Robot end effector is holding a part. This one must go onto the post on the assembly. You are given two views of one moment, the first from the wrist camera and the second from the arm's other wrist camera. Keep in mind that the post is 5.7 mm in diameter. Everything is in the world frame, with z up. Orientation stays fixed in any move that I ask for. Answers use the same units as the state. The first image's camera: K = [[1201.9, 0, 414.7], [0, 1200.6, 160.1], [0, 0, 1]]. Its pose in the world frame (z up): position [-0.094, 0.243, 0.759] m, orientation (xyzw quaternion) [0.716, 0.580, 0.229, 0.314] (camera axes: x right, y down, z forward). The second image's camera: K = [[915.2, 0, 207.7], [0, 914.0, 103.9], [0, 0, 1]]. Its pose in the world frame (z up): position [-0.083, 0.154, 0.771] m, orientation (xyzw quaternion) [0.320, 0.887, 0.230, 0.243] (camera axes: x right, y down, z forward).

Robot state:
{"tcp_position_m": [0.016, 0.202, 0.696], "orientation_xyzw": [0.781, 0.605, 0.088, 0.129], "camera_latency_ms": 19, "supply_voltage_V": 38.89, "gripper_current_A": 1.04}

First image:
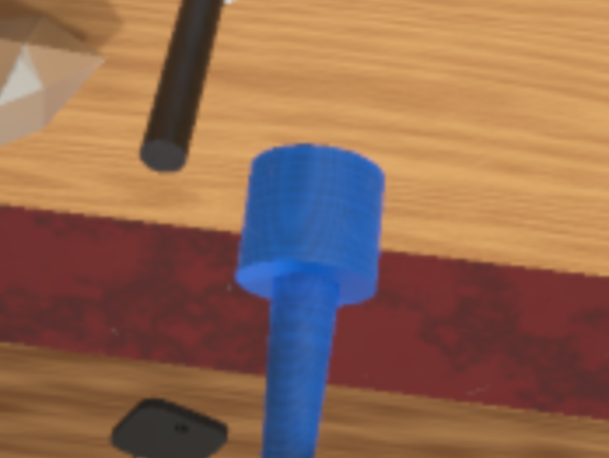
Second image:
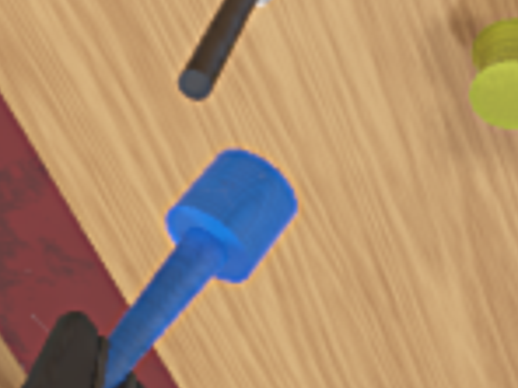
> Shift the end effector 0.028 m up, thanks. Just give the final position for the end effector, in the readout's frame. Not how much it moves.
[0.016, 0.202, 0.724]

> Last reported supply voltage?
38.89 V
